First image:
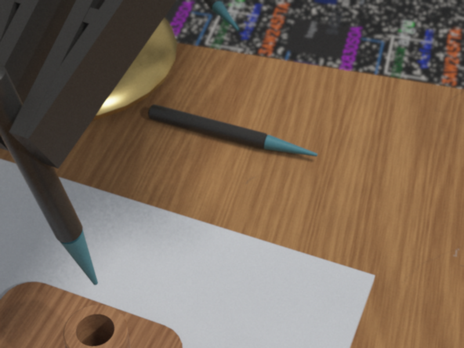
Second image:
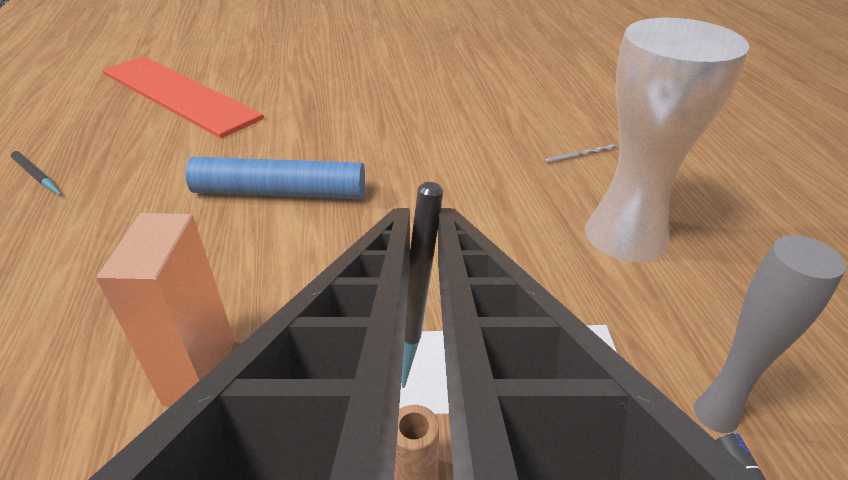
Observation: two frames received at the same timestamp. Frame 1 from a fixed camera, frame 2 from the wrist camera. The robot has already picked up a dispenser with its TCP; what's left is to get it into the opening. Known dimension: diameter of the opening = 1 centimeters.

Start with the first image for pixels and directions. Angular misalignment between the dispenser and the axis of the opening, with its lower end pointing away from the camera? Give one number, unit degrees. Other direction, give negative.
1
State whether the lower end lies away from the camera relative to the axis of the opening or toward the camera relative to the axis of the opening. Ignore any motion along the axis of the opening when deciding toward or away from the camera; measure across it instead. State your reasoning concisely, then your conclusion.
The first image: lower end at [95, 283], opening at [95, 329]
The second image: lower end at [403, 386], opening at [413, 425]
Let g be the gap along the axis, d the offset away from the first image's camera, and s the offset to the right in the first image
s ≈ 2.3 mm
In the first image it looks 10.8 mm out along the axis: 0.57 g + 0.82 d - 0.01 s = 10.8
In the second image it looks 11.5 mm out along the axis: 0.52 g - 0.67 d - 0.53 s = 11.5
Solving: g = 21.9 mm, d = -2.0 mm
So: toward
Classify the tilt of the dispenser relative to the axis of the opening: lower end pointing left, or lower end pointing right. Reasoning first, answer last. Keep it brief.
Lower end at [95, 283]
50 mm back along its center line: [24, 143]
If it were straight, that would be at [67, 129]
The difference has a component of 45.1 px left
At about 5.2 px/mm, that's 45.1 / 5.2 = 8.7 mm
Its tail end leans asin(8.7 / 50) = 10° that way, so its lower end points right
So: right
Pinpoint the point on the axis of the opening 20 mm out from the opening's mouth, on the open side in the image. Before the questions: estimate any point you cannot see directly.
[85, 283]
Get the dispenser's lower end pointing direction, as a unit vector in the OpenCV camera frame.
[0.16, 0.64, 0.75]
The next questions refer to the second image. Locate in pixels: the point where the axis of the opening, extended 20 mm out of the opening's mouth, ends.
[413, 390]
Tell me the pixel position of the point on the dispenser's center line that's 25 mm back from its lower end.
[411, 325]
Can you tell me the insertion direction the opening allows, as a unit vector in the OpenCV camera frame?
[0.00, 0.76, 0.65]
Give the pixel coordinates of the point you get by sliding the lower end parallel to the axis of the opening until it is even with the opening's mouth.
[404, 425]
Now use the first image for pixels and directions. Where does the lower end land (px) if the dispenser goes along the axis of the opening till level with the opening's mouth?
[105, 334]
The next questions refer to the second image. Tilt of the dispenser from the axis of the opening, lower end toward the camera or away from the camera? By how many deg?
toward, 7 degrees
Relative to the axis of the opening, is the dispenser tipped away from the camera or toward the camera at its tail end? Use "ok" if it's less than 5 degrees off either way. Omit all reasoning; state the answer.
away
